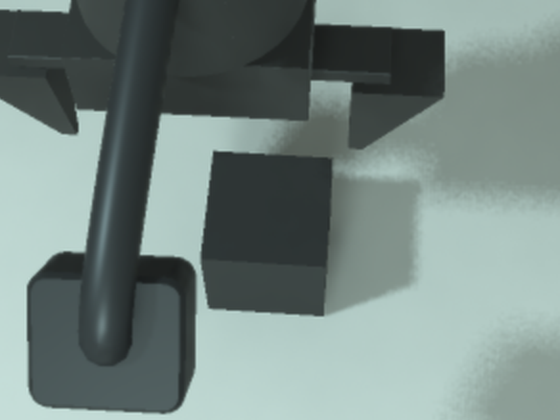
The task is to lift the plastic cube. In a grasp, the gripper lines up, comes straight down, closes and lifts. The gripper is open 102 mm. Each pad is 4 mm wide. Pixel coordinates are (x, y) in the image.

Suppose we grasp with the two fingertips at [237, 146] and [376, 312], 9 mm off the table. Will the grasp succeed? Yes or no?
No
